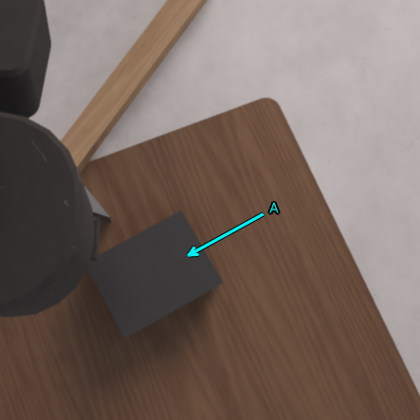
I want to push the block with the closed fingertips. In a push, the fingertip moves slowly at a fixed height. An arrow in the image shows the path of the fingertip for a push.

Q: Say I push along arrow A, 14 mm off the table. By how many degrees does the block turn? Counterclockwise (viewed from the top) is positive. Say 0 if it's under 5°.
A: 0
